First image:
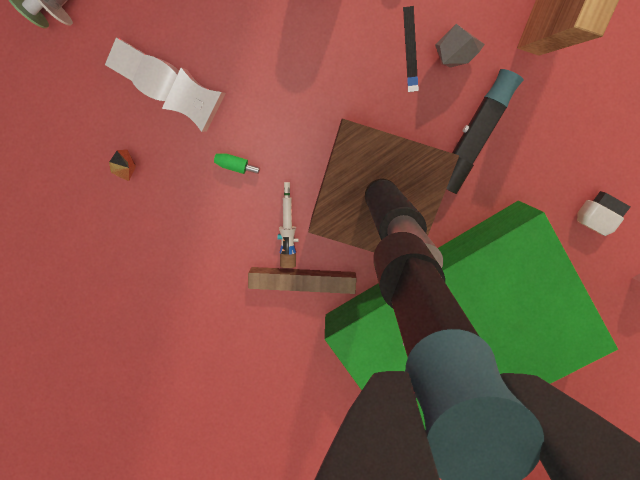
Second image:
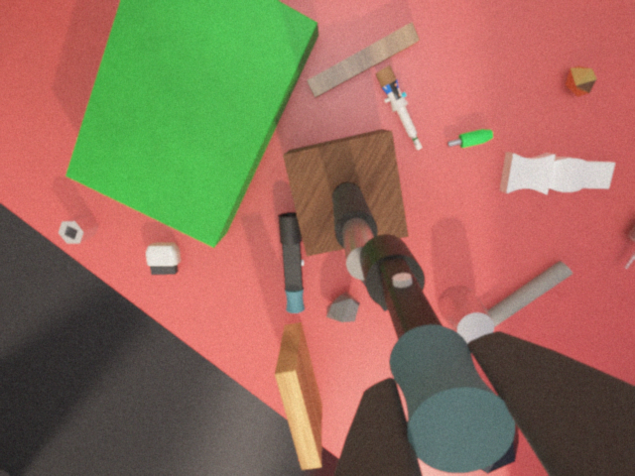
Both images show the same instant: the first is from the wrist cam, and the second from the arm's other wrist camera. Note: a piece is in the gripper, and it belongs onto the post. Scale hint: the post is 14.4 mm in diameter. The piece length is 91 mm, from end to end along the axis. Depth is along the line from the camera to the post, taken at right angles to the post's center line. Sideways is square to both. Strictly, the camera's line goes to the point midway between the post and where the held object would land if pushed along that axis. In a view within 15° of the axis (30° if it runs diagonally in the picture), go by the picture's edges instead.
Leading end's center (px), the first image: (400, 258)
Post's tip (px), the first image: (422, 262)
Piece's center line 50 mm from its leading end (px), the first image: (430, 323)
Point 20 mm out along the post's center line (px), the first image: (435, 283)
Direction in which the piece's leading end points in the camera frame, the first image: [0.04, -0.28, 0.96]
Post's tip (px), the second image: (364, 263)
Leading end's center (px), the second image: (384, 258)
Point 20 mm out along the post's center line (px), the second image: (369, 283)
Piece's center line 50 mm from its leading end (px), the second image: (411, 318)
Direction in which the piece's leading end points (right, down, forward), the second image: [0.04, -0.28, 0.96]
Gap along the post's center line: 0 mm
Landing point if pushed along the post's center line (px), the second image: (384, 257)
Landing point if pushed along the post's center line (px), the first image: (400, 257)
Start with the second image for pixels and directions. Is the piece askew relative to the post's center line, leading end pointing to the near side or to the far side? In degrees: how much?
Far side, 1 deg
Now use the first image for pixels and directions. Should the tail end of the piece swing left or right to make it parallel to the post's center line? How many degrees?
Right, 1 deg
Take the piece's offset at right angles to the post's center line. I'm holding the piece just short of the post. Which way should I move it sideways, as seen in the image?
Right.
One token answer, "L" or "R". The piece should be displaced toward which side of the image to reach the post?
R
